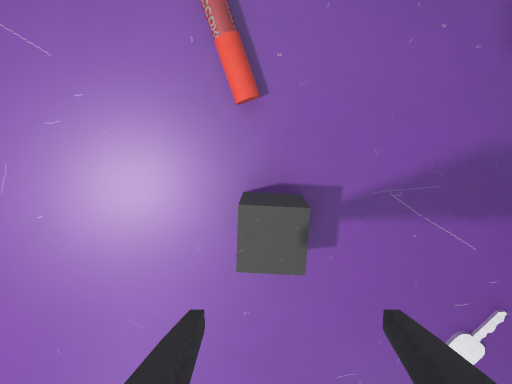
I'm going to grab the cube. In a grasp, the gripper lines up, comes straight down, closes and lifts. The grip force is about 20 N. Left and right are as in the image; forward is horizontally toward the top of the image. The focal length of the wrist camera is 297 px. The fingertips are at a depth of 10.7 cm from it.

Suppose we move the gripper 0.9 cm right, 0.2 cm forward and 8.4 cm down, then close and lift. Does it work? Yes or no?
No
